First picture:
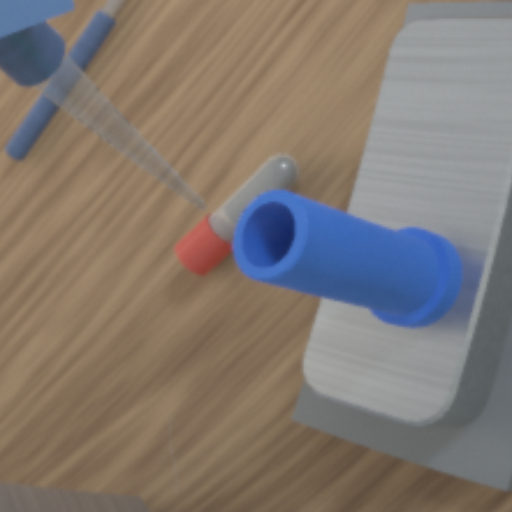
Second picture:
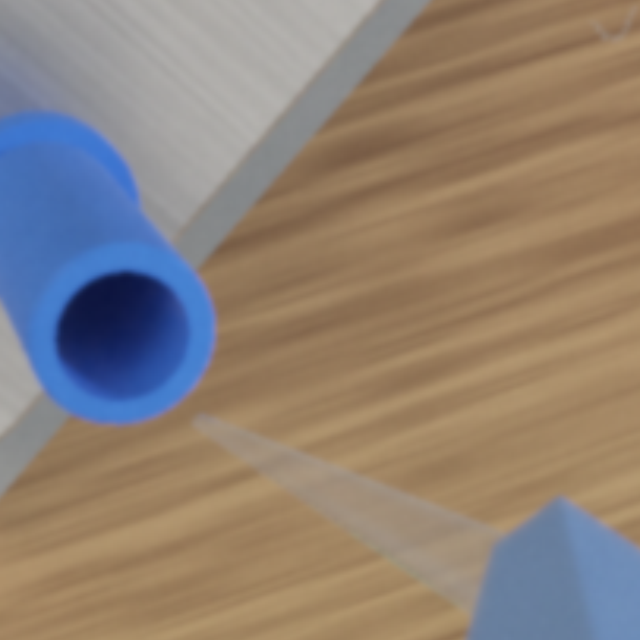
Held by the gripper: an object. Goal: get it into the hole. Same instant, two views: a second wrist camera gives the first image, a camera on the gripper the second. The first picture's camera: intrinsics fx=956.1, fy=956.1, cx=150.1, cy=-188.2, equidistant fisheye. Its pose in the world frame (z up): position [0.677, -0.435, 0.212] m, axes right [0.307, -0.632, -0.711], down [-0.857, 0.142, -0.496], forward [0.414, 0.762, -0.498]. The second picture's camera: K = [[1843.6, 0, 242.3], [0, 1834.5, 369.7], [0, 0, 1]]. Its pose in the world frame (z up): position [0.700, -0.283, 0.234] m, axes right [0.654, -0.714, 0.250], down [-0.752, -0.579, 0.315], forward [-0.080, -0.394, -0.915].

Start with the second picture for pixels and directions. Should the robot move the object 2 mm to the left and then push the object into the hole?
No. Swing the object's tail end 16° to the left and 3° toward the bottom of the picture, pivoting on its tip. Then make that move, and guide it straight in.
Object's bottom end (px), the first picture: (204, 207)
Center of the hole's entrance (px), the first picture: (268, 234)
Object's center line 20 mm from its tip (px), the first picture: (130, 143)
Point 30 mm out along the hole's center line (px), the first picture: (128, 186)
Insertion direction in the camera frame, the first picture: [0.71, 0.50, 0.50]
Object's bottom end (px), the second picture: (199, 421)
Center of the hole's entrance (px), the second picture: (122, 336)
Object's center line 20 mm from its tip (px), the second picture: (355, 503)
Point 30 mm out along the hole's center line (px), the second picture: (211, 474)
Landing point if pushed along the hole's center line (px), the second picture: (149, 347)
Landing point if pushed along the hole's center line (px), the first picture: (280, 233)
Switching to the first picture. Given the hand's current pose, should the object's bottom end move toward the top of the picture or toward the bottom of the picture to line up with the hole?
Down
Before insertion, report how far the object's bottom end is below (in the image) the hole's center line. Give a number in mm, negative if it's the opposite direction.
-1
